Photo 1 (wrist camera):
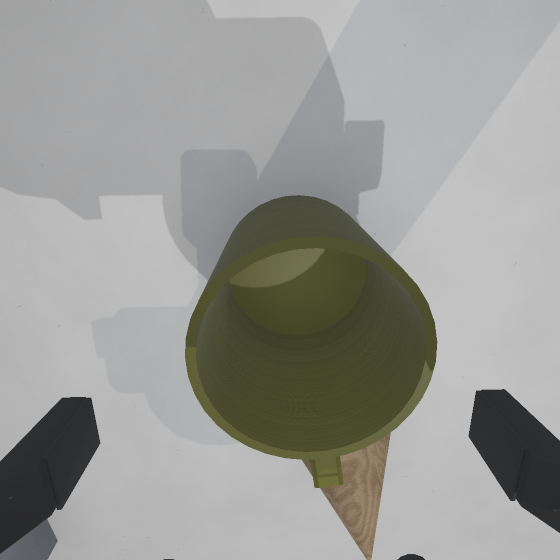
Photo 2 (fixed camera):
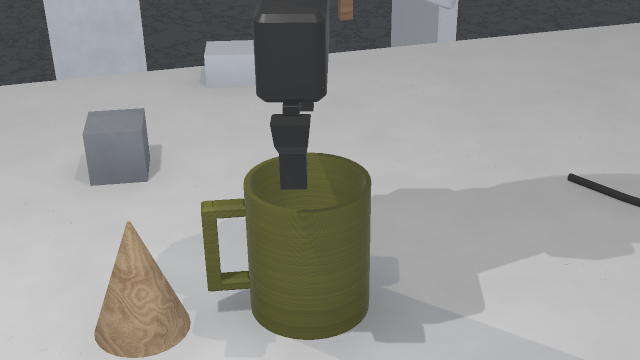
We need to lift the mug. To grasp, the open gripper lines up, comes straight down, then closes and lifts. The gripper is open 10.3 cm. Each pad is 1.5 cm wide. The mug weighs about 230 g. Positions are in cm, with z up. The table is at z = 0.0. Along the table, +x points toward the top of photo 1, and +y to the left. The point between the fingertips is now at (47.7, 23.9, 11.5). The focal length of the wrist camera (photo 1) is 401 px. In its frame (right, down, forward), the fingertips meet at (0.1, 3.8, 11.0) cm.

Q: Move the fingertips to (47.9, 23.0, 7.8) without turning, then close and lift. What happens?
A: It's held firmly, and lifts cleanly.

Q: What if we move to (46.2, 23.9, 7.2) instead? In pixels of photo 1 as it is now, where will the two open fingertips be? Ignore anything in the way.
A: (149, 380) and (414, 375)

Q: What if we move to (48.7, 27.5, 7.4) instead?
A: (42, 323) and (325, 318)
